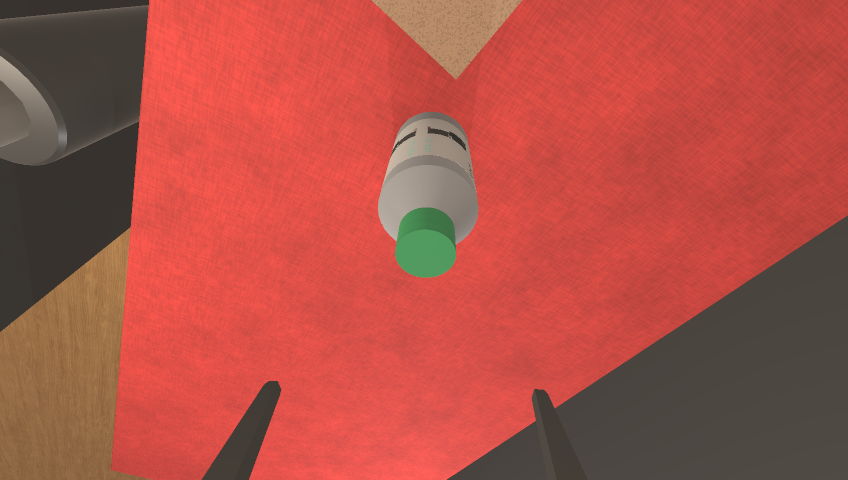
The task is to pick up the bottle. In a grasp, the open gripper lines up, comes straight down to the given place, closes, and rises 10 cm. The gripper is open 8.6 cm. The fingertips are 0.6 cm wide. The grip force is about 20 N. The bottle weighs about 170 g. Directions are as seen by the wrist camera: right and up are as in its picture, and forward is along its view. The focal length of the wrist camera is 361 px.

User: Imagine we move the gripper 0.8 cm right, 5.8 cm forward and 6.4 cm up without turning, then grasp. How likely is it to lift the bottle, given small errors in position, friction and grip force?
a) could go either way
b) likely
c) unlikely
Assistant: a

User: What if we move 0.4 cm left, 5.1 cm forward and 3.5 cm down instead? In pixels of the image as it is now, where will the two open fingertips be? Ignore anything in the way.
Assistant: (312, 415) and (491, 421)

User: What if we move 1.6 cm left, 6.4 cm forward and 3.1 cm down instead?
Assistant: (297, 394) and (463, 400)

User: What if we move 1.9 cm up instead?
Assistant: (279, 330) and (532, 337)
